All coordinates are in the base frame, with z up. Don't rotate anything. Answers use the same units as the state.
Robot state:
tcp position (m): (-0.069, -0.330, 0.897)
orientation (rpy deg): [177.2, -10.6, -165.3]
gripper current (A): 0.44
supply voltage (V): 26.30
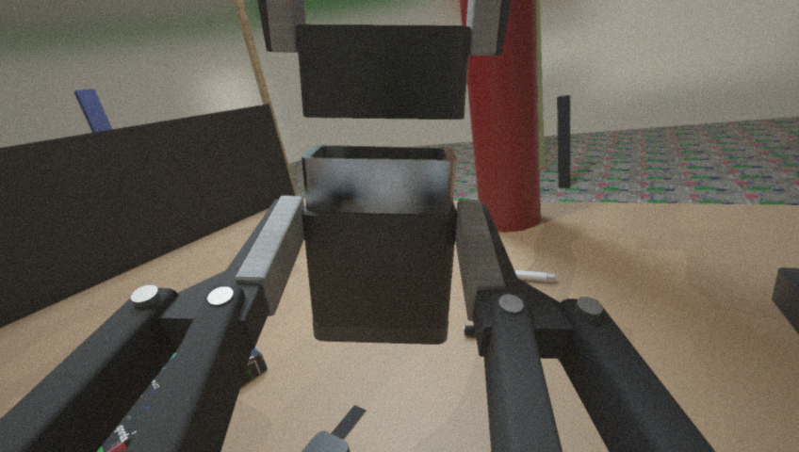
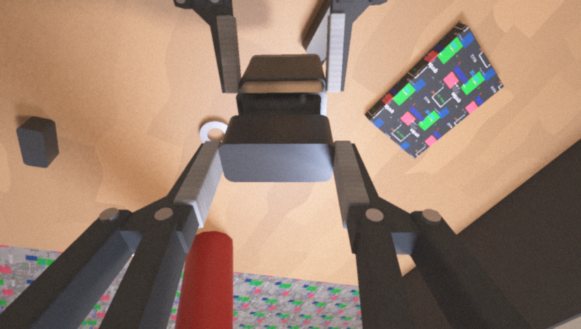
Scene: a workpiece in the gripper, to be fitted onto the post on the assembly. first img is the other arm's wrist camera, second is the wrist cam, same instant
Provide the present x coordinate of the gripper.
-0.069
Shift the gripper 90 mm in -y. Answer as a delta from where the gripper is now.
(0.000, -0.090, 0.000)
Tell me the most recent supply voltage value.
26.30 V
